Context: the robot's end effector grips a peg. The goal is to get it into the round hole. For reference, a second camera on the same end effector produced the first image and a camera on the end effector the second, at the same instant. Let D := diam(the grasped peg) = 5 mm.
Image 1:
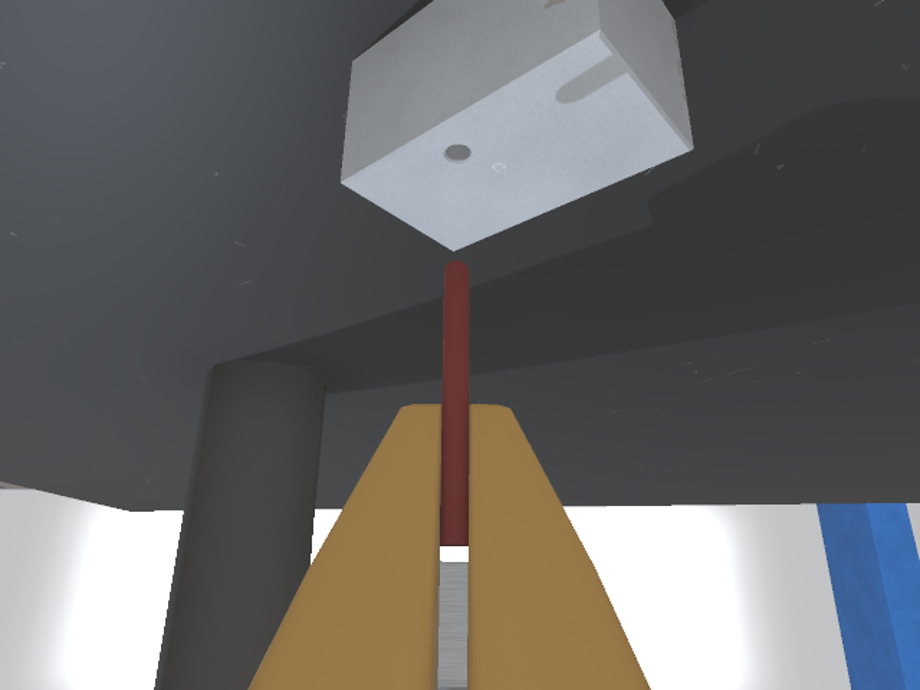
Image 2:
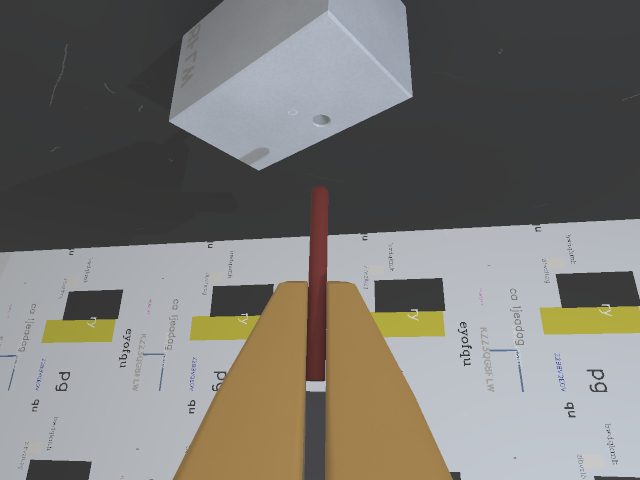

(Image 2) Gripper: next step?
Shift the peg 2.1 mm away from the viewer. Then push it straight in.
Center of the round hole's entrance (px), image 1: (458, 154)
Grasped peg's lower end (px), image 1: (456, 261)
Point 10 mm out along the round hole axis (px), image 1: (457, 194)
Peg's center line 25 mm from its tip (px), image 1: (455, 380)
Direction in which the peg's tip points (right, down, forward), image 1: [0.01, -0.93, 0.38]
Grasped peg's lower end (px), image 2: (320, 186)
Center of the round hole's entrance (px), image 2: (321, 121)
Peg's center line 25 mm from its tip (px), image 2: (318, 268)
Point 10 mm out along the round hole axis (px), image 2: (320, 147)
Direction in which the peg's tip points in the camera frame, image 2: [0.02, -0.93, 0.38]
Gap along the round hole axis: 24.6 mm
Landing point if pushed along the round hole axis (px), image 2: (321, 116)
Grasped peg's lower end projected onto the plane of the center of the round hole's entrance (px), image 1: (458, 160)
